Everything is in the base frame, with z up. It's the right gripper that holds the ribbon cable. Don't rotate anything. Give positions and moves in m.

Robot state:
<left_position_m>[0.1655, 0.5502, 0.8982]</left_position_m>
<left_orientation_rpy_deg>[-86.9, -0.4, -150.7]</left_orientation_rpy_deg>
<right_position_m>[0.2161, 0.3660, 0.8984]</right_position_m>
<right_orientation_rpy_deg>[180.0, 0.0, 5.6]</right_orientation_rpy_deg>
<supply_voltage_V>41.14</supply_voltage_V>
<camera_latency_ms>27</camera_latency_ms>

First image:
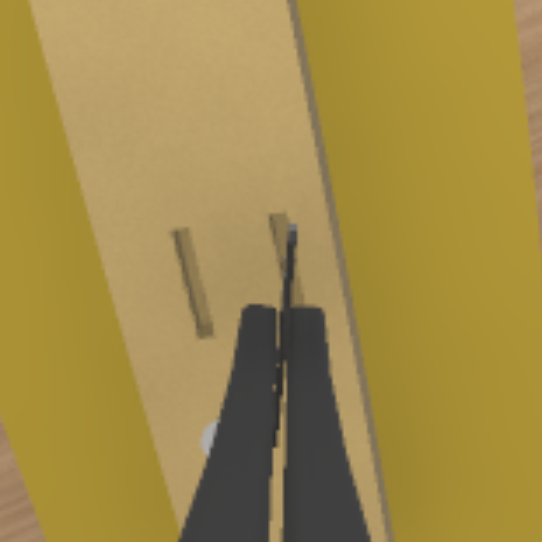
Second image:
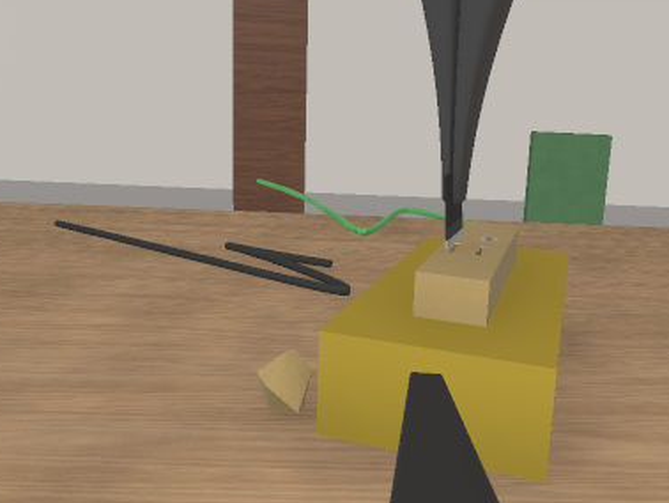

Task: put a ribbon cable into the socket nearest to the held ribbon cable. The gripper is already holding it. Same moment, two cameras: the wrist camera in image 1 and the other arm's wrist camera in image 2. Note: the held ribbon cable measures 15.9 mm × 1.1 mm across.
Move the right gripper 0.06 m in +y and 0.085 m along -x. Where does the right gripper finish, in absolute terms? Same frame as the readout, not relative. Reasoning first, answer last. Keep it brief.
Now at [0.2161, 0.3660, 0.8984]
Move by [-0.0850, 0.0600, 0.0000]
x: 0.2161 - 0.0850 = 0.1311
y: 0.3660 + 0.0600 = 0.4260
z: 0.8984 + 0.0000 = 0.8984
So: [0.1311, 0.4260, 0.8984]
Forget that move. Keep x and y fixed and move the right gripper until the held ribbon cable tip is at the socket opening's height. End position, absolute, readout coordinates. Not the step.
[0.2161, 0.3660, 0.8953]
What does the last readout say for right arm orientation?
[180.0, 0.0, 5.6]
